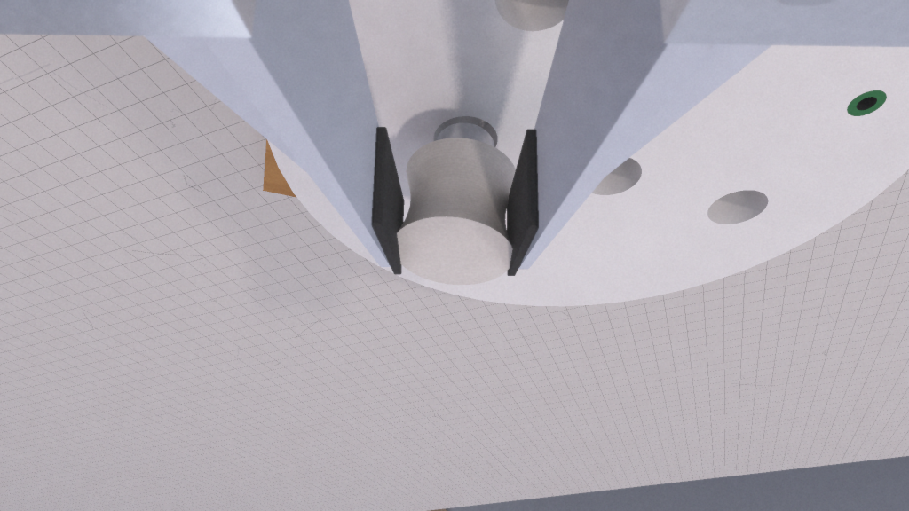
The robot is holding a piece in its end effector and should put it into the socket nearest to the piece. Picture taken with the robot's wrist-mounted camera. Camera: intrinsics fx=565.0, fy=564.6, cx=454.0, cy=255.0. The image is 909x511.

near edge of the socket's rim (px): [465, 116]
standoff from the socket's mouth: 3.9 mm
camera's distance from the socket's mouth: 14.1 cm
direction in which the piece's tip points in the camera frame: [0.09, -0.83, 0.55]
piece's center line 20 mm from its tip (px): [457, 210]
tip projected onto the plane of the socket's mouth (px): [465, 131]
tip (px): [465, 143]
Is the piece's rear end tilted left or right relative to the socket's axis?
left
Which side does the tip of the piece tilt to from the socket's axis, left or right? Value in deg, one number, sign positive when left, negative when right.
-4
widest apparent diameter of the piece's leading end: 55 px
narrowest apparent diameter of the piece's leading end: 39 px
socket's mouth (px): [465, 140]
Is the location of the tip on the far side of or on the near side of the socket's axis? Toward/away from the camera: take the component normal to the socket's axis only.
near side
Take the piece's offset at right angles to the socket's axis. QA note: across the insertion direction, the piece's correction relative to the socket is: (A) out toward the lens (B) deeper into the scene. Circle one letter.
B
